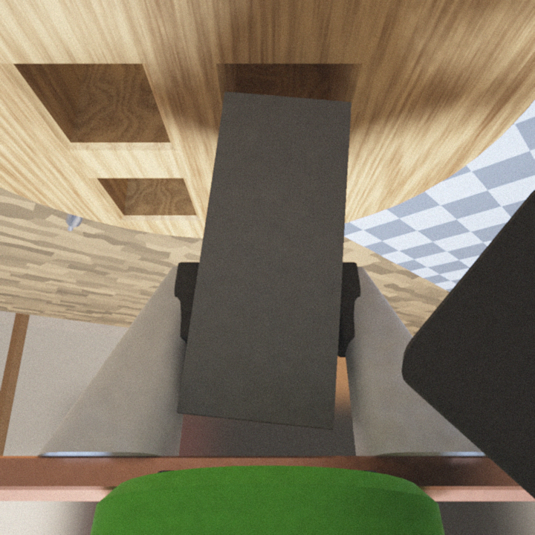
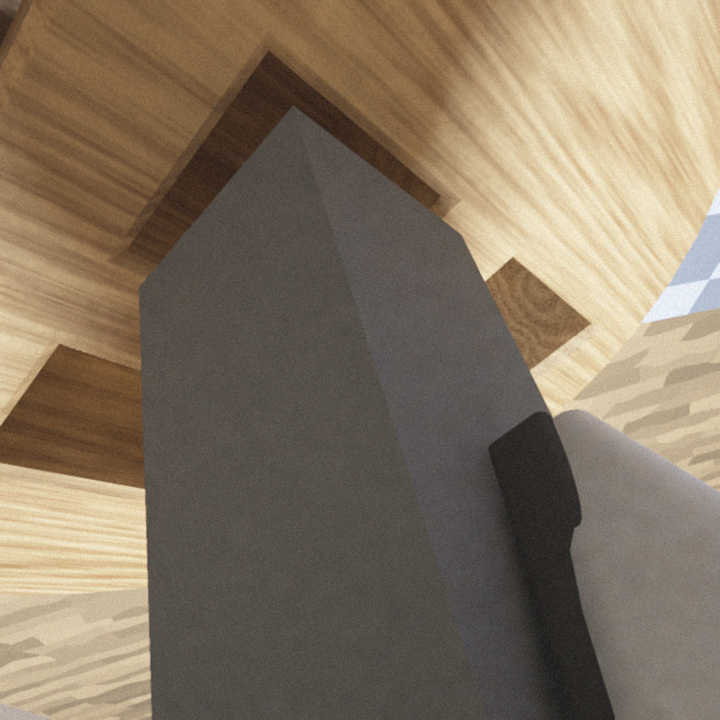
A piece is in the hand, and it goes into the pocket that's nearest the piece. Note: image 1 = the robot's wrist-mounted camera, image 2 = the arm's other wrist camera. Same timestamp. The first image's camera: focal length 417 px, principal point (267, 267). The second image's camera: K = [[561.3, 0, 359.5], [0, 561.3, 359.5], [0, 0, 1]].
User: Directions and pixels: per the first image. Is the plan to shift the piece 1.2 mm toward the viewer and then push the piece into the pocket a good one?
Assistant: Not yet. Swing the piece's rear end 5.9 degrees to the right and 3.4 degrees toward the viewer, pivoting on its tip. Then make that move, and guide it straight in.
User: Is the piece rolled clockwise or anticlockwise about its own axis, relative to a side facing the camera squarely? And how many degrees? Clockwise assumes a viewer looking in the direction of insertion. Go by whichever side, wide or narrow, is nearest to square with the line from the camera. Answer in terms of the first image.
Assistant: 1.1 degrees anticlockwise
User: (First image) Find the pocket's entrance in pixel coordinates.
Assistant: (286, 113)
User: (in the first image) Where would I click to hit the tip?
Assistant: (285, 132)
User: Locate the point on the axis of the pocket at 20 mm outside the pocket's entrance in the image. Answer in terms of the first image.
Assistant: (287, 168)
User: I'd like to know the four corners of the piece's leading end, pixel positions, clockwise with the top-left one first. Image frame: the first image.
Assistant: (224, 90), (351, 101), (332, 165), (234, 156)
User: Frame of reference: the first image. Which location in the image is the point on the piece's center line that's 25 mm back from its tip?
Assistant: (278, 207)
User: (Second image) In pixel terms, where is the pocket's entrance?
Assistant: (293, 229)
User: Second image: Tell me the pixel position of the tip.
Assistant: (306, 258)
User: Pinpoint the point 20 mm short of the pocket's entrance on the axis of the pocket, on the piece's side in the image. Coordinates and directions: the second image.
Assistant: (321, 316)
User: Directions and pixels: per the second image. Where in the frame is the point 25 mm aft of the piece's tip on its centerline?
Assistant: (344, 399)
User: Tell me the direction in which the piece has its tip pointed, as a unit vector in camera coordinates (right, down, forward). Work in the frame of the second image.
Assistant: [-0.24, -0.80, 0.55]
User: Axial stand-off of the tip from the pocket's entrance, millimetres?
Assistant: 6.3 mm
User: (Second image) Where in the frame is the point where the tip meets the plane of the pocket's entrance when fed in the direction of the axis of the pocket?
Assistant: (298, 233)
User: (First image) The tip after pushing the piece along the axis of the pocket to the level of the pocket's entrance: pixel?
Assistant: (285, 115)
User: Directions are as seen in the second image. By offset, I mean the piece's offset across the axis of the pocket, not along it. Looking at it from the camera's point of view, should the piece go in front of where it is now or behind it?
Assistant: front
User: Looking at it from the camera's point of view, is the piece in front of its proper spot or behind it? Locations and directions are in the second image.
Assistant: behind
